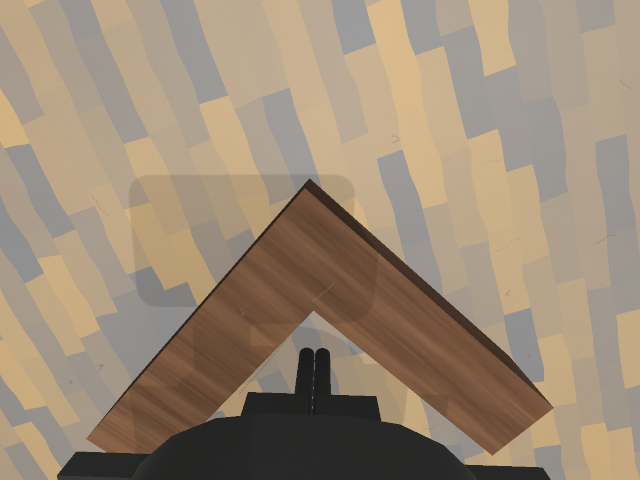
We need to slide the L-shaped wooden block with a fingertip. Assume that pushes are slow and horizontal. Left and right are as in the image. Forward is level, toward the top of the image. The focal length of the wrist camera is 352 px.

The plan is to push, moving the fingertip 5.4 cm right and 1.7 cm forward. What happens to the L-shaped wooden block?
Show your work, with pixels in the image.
The push goes from (314, 361) to (485, 314).
In the image, it goes mostly right.
The center of mass is at (310, 331). Projected to the push's height, it's at (310, 326).
The push's line passes below the center of mass.
Pushing right, below the center of mass, turns it counterclockwise.
Answer: It slides, and turns counterclockwise by about 20° (seen from above).
